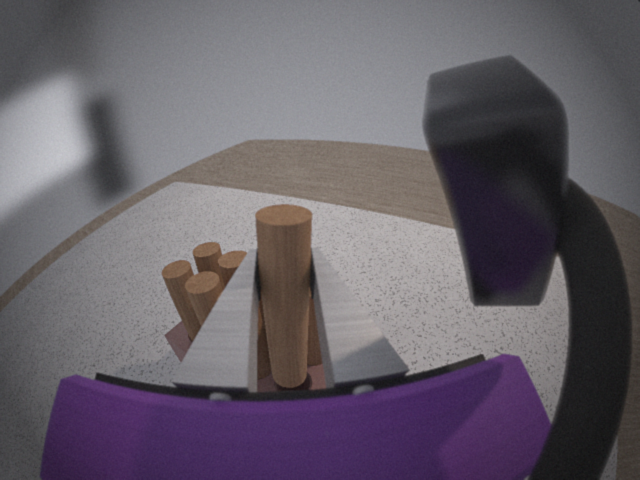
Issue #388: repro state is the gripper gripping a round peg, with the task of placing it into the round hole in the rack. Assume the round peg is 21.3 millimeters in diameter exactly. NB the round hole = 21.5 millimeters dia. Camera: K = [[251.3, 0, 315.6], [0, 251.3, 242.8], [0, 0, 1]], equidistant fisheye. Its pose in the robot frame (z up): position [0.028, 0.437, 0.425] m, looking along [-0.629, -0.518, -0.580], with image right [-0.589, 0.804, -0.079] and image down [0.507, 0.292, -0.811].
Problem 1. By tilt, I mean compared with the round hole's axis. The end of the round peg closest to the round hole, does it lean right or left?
It leans left.
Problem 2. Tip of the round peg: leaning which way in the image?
Left
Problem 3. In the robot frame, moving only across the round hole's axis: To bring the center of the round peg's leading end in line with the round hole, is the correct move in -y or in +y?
+y
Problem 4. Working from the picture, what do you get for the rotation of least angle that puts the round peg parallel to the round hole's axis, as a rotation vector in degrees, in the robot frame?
[2, 3, 0]
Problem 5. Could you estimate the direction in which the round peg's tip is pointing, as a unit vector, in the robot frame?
[0.18, -0.02, -0.98]
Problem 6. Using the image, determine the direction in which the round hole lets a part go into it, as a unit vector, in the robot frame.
[0.13, 0.02, -0.99]
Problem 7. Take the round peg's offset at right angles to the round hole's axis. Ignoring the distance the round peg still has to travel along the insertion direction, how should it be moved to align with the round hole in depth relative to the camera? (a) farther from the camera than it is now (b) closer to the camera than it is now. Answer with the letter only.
b
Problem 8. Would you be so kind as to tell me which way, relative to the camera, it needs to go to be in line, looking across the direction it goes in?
Toward the camera
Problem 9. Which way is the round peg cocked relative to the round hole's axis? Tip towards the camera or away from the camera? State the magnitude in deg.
0°
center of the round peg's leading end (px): [289, 373]
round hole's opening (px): [293, 382]
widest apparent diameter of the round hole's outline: 34 px
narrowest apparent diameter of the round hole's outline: 28 px
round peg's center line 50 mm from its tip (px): [286, 318]
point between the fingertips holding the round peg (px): [284, 260]
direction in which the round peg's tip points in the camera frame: [-0.04, 0.88, 0.47]
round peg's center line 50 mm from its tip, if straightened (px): [279, 319]
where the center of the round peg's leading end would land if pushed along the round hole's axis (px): [290, 378]
